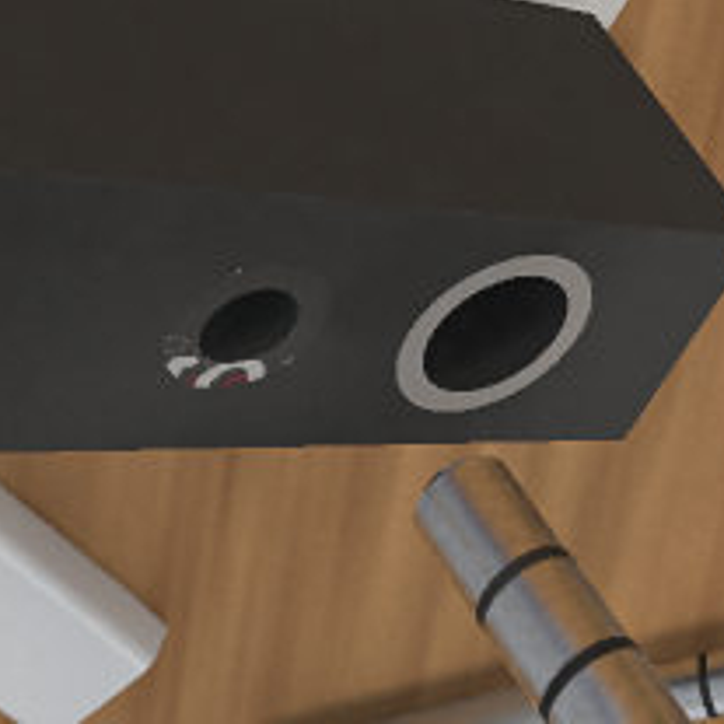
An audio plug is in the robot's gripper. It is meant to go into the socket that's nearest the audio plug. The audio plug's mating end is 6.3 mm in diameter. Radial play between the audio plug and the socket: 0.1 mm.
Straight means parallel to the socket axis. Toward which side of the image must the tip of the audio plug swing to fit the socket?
Right
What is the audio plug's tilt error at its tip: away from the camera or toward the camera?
The tip is off by 3° away from the camera.
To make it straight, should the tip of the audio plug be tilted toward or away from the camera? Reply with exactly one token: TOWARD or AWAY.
TOWARD
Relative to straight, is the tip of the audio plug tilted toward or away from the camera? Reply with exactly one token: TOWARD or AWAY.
AWAY
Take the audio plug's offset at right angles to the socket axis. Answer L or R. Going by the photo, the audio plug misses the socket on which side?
R
